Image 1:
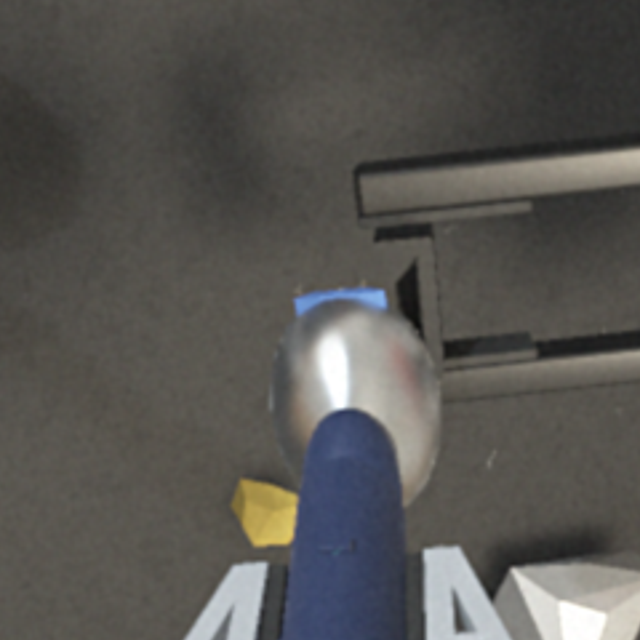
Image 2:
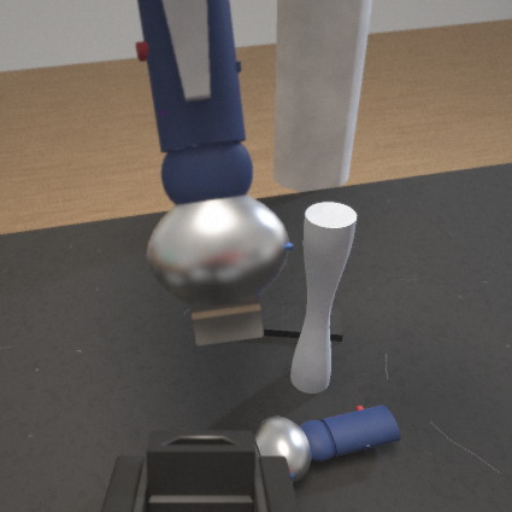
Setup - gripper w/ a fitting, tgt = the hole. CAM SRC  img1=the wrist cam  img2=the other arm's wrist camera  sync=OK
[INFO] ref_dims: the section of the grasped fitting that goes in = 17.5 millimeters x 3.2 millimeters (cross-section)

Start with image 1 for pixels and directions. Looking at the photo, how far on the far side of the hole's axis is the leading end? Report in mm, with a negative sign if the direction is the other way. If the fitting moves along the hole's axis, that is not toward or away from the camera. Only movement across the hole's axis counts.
-6.1

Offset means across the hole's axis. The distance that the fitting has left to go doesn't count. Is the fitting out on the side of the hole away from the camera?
No

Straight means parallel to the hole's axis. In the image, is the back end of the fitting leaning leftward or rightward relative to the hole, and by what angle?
Rightward, 2°

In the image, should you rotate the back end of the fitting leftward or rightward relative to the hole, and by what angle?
Leftward, 2°

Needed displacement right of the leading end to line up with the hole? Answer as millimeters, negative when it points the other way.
8.2

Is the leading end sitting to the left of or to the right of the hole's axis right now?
left

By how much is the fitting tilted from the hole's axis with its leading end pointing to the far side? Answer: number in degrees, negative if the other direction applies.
-8
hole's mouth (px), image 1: [409, 313]
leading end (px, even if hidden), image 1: [360, 328]
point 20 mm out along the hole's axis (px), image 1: [408, 356]
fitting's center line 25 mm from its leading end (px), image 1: [356, 416]
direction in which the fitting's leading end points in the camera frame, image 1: [-0.03, -0.65, 0.76]
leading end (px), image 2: [229, 339]
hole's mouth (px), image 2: [201, 440]
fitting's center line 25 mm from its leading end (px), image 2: [216, 244]
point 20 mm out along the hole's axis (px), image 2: [200, 366]
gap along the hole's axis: 24.7 mm
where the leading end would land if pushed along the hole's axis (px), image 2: [228, 427]
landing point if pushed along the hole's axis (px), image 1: [366, 276]

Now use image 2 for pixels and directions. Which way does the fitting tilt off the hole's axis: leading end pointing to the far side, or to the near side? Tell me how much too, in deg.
1 degree to the far side

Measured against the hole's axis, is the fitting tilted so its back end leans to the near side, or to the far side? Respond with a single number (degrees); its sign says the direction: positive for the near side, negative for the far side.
1
